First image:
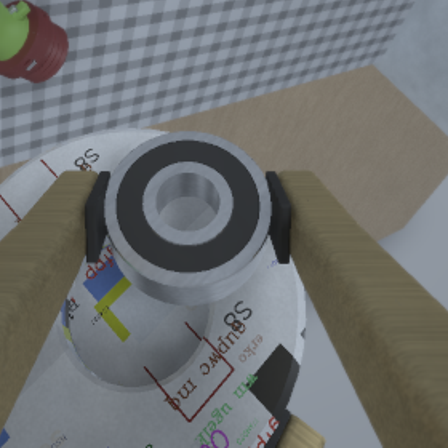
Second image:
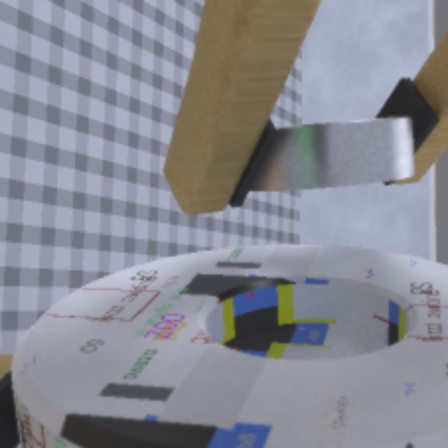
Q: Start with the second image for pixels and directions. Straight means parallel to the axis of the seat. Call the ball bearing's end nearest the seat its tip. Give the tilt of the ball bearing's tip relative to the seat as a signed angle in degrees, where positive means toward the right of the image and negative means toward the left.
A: +4°

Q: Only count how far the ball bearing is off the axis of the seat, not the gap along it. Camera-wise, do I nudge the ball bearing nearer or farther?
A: nearer

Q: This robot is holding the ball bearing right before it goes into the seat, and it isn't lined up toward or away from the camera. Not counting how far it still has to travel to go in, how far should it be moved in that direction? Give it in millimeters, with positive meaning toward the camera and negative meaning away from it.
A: +17 mm

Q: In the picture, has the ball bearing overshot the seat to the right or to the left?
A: It has overshot to the right.

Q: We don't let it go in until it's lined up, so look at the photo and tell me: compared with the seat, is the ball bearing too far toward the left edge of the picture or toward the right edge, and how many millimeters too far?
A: Toward the right edge, 3 mm

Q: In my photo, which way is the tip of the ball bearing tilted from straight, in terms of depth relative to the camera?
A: Toward the camera
